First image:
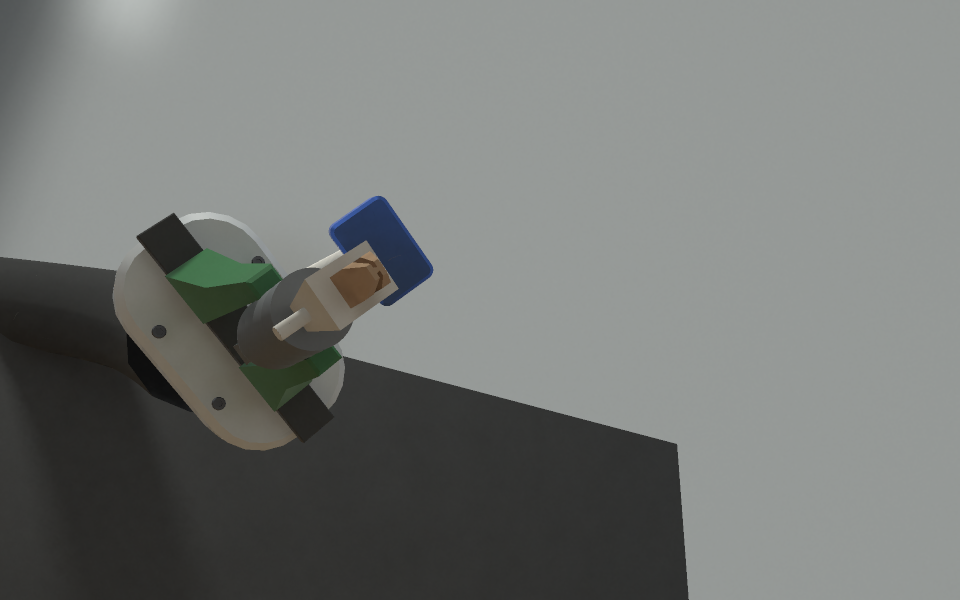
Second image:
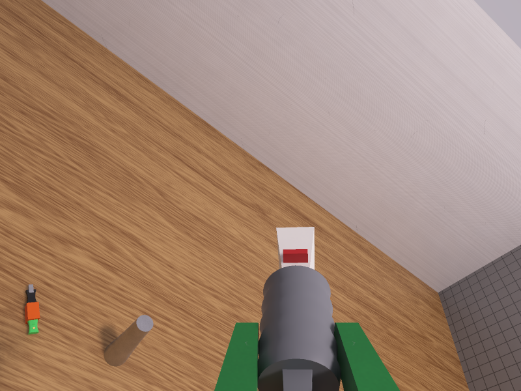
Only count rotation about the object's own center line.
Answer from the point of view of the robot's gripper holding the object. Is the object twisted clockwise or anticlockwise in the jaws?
anticlockwise

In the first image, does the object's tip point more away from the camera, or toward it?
toward
